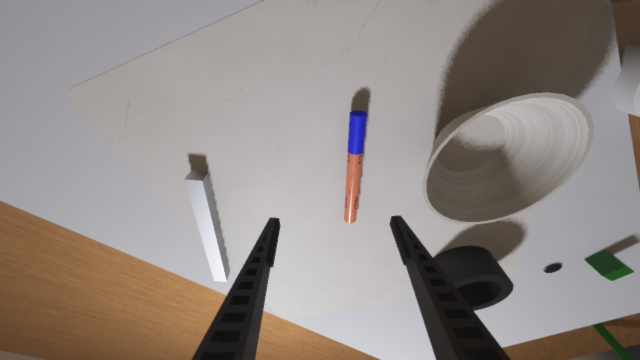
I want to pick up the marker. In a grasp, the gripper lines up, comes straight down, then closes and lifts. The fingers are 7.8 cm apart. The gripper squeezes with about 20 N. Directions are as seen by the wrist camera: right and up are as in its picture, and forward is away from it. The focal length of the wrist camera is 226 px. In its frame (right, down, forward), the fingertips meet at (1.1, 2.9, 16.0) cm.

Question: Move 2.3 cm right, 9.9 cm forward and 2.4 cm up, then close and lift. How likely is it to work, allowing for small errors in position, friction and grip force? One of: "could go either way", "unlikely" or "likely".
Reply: could go either way

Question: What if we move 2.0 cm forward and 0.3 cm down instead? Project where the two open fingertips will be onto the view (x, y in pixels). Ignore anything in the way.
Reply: (284, 221) and (382, 219)

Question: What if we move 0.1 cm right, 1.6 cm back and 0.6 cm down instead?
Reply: (277, 236) and (400, 234)

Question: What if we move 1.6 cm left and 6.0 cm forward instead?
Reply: (274, 210) and (354, 209)

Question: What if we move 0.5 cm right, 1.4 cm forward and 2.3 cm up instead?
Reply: (289, 188) and (390, 187)

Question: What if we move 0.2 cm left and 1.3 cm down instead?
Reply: (277, 240) and (387, 239)

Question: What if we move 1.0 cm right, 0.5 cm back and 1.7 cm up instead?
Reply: (293, 198) and (407, 196)

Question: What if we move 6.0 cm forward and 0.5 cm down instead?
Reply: (290, 215) and (371, 213)

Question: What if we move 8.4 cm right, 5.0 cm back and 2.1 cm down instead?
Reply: (435, 283) and (596, 281)
